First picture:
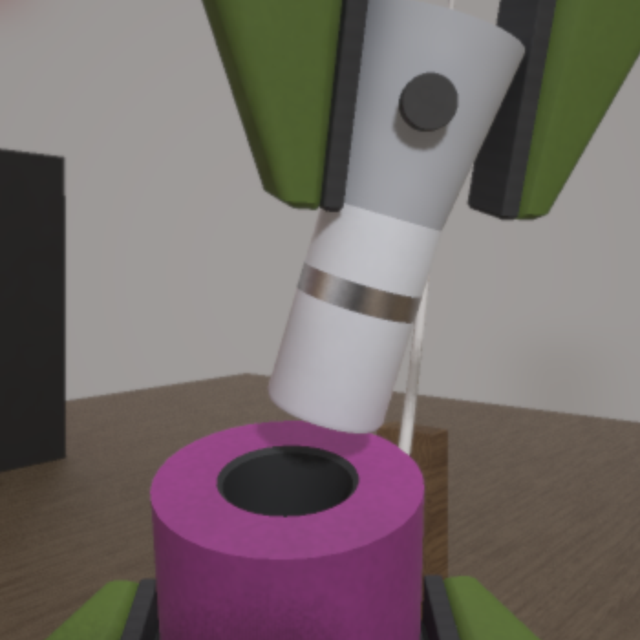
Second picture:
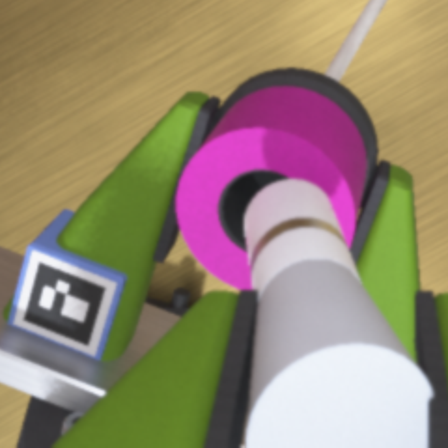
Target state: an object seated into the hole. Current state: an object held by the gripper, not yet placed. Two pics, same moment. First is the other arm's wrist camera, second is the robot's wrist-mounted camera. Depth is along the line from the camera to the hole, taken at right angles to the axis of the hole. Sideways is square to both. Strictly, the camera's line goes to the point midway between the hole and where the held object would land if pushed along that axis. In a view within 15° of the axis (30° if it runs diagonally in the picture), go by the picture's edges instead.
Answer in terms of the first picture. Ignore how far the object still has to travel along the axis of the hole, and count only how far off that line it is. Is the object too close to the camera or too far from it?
Too far

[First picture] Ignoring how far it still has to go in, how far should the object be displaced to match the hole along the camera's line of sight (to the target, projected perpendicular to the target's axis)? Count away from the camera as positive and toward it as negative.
-3.7 mm

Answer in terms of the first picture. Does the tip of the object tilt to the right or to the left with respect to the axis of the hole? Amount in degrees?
17° left

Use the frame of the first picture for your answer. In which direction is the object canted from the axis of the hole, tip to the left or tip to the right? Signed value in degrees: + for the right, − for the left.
-17

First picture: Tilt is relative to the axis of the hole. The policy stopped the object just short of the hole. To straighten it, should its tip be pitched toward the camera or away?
Its tip should be pitched away from the camera.

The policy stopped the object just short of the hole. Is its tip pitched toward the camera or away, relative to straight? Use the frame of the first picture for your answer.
Its tip is pitched toward the camera.
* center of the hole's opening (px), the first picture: (287, 477)
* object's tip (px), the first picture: (323, 409)
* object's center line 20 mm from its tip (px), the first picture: (383, 211)
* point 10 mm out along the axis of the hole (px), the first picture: (286, 377)
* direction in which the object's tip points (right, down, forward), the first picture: [-0.28, 0.95, 0.11]
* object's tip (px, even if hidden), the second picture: (288, 219)
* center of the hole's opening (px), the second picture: (264, 213)
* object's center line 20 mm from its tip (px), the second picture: (312, 309)
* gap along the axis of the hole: 5.3 mm
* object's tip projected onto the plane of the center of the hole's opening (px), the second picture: (296, 200)
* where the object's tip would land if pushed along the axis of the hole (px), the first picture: (324, 458)
